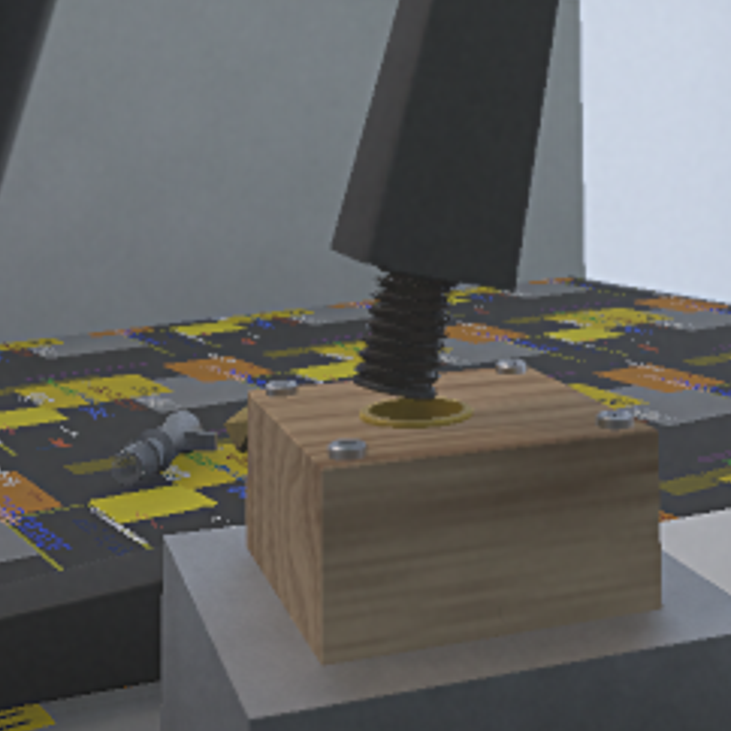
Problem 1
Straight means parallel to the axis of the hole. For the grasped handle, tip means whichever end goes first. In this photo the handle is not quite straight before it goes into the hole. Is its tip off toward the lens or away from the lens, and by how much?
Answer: Toward the lens, 5°
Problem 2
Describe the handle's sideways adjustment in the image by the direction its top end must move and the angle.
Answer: Left, 13°
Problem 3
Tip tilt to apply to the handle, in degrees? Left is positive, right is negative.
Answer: -13°
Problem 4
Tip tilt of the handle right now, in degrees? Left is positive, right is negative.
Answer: +13°
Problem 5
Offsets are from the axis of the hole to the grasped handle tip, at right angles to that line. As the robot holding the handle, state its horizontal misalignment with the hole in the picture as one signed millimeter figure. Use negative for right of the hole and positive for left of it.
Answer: +4.1 mm
